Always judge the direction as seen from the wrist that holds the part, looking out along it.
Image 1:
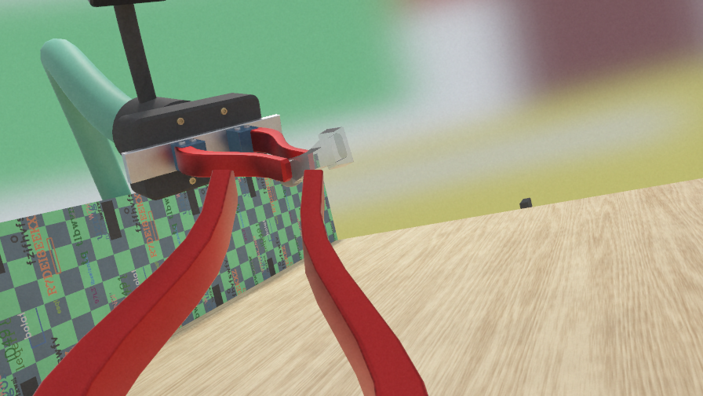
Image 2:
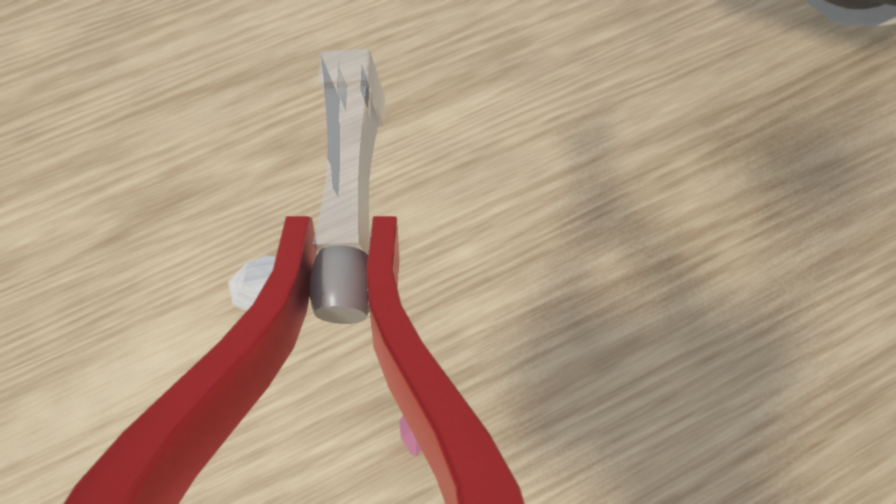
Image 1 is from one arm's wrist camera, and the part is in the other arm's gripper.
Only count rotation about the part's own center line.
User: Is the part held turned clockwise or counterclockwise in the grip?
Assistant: Counterclockwise

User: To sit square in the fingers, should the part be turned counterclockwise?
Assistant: No
